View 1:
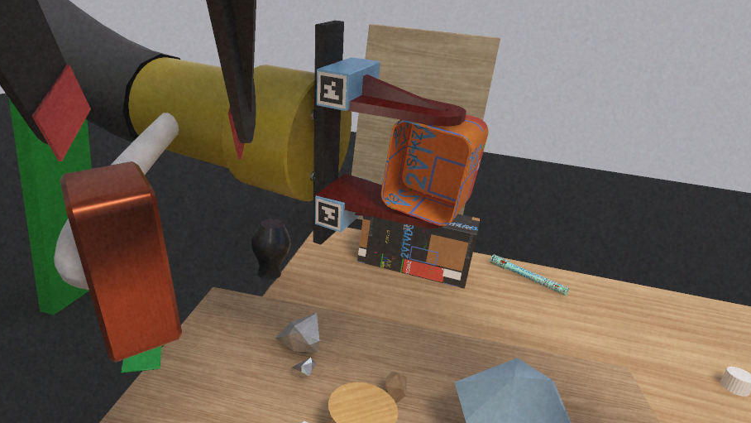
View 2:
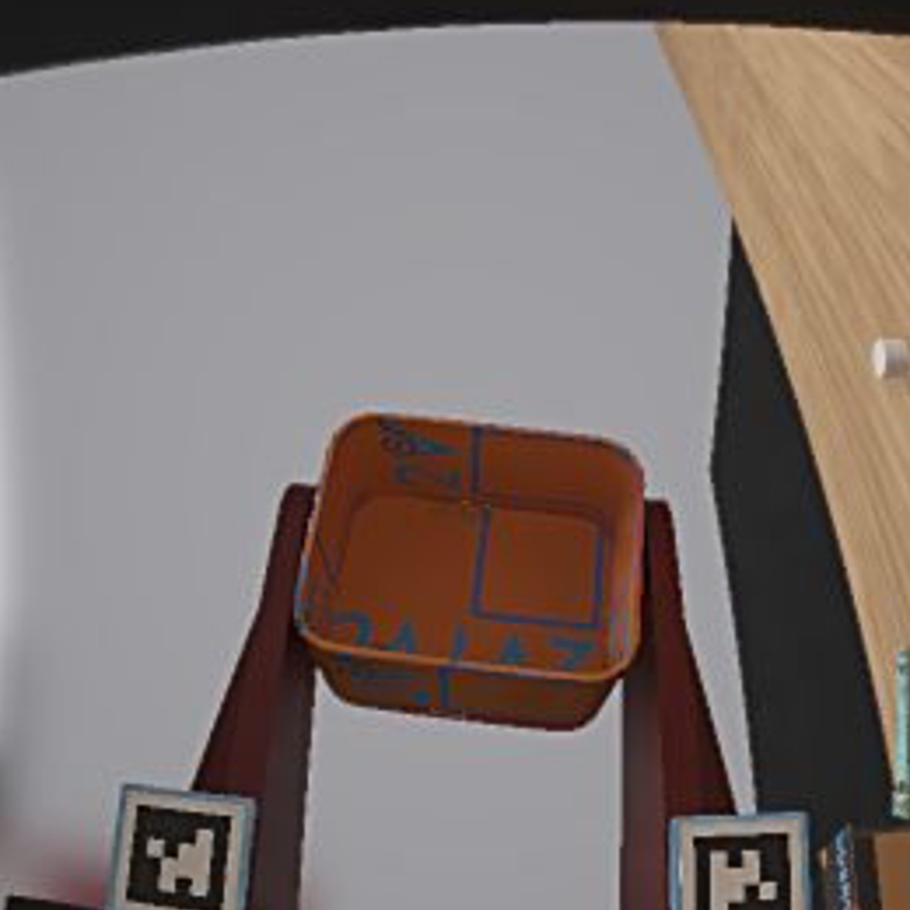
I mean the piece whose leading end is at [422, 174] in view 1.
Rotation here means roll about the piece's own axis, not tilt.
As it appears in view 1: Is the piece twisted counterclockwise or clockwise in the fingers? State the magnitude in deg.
Clockwise, 5°
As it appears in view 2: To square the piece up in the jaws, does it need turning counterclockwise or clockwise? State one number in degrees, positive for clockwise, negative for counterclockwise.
-5
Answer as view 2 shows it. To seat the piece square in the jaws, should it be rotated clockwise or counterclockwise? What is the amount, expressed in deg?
Counterclockwise, 5°
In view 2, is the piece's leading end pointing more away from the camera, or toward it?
Toward
